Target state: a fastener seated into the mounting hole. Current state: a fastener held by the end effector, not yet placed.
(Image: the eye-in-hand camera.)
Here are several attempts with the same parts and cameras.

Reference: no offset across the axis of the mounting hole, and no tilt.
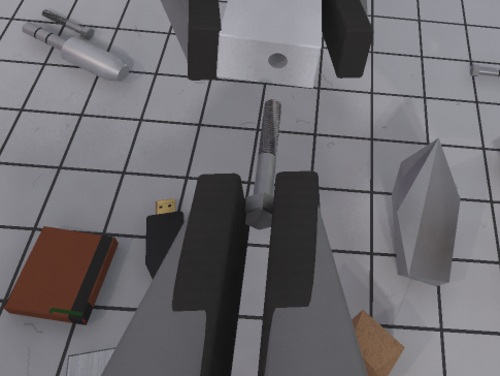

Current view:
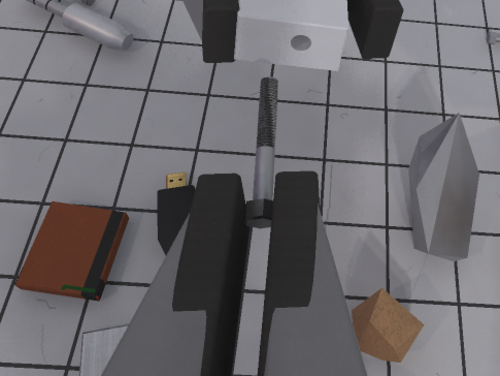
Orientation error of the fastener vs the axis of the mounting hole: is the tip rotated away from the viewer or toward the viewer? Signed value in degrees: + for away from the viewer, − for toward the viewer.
-14
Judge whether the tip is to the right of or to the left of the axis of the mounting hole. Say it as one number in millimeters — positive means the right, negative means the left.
-7

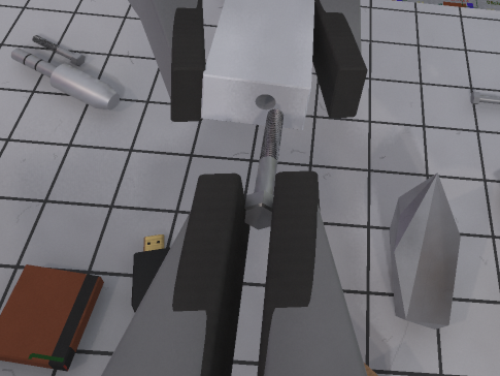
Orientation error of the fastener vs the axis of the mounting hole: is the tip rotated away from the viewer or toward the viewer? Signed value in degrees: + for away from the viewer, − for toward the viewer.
5
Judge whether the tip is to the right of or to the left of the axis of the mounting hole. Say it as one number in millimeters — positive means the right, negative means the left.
3

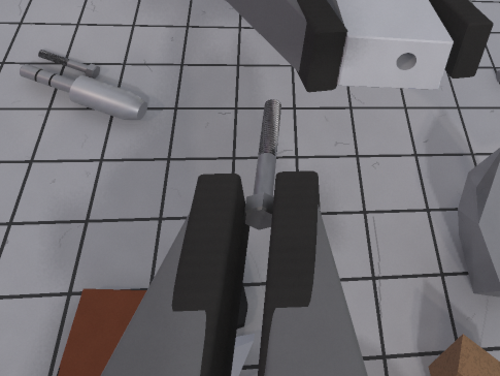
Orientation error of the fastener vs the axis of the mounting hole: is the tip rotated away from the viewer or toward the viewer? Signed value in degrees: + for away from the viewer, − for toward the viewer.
-2
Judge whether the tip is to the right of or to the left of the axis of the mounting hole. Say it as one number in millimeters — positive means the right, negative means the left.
-33

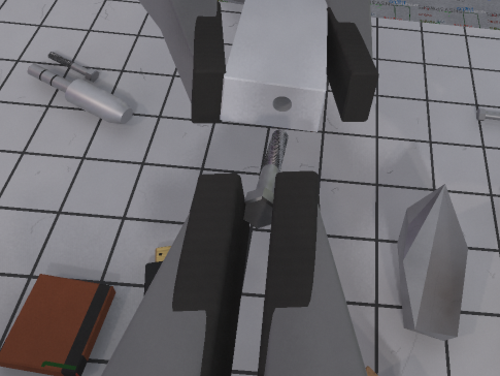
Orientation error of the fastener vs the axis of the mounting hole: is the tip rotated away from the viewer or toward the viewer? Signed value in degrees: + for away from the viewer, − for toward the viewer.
14
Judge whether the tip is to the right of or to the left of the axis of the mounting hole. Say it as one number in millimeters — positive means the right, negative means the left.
0

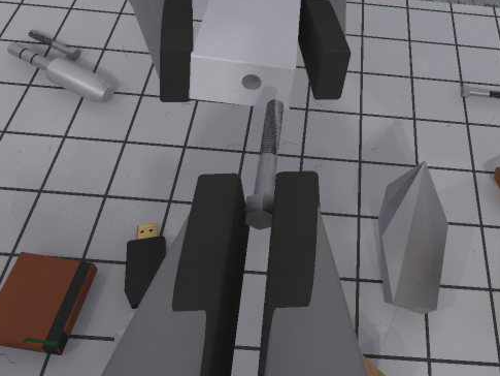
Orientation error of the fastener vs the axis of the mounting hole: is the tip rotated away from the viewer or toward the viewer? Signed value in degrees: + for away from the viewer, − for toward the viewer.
-2
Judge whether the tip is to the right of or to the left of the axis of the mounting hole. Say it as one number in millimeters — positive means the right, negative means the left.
6

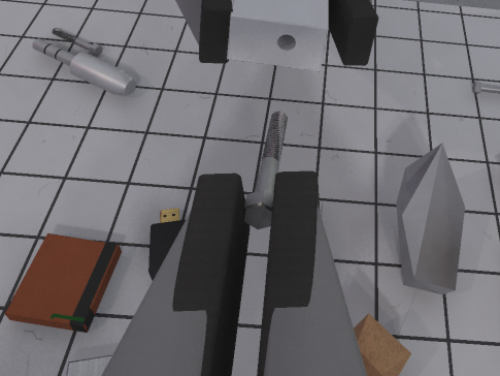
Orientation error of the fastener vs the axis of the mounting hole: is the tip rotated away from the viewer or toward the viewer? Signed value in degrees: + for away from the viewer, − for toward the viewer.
3

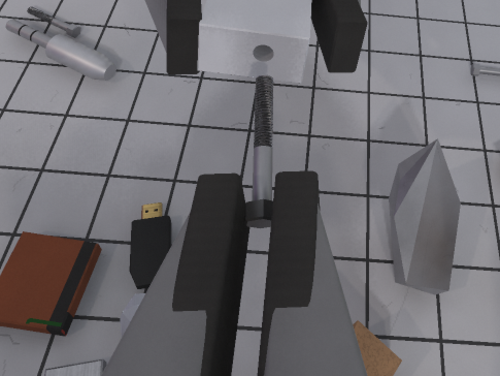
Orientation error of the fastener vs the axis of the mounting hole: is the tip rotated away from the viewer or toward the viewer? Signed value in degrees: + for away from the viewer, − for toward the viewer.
-20
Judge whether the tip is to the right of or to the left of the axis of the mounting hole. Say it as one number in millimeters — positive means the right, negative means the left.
1
